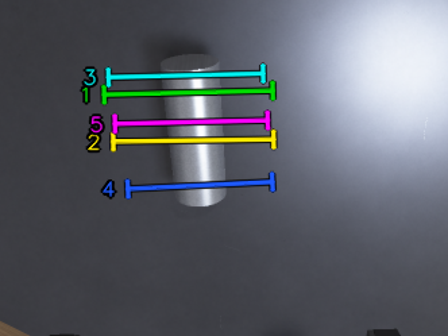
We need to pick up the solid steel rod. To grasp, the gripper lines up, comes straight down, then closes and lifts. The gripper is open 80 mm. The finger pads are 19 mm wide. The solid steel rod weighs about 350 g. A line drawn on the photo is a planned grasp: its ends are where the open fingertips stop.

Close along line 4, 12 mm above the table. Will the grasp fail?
No.
